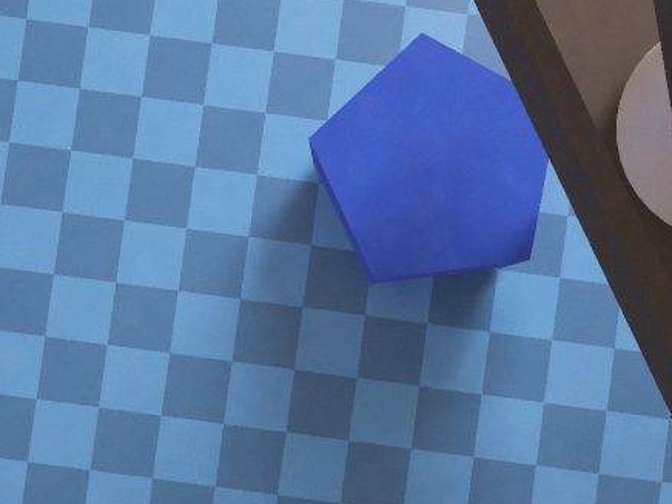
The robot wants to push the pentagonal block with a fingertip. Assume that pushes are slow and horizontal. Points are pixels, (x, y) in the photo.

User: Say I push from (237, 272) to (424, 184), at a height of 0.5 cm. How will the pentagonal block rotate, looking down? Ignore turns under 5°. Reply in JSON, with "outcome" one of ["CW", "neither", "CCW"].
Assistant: {"outcome": "neither"}
